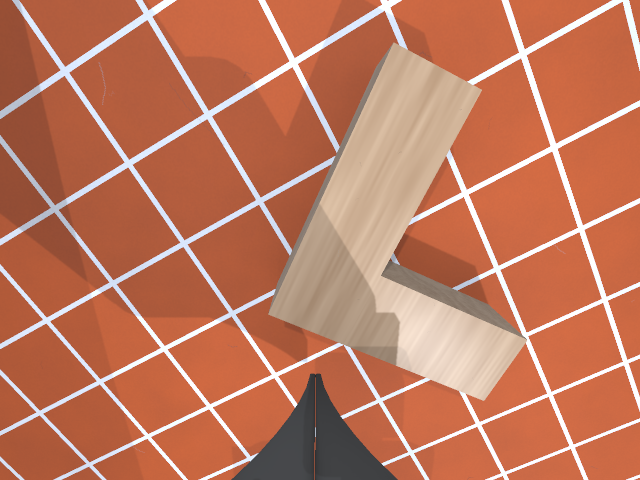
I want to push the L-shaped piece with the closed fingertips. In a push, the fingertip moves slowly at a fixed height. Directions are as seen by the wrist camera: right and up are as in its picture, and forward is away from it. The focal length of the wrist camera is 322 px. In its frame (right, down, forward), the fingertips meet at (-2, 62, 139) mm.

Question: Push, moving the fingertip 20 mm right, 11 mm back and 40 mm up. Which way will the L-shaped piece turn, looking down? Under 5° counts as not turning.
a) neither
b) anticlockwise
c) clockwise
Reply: a

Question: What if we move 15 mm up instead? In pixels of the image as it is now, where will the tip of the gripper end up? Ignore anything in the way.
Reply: (315, 348)

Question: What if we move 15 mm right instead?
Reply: (350, 383)

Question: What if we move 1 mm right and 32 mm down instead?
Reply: (318, 459)

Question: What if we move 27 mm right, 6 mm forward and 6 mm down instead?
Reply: (375, 392)

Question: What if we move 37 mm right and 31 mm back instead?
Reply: (425, 425)
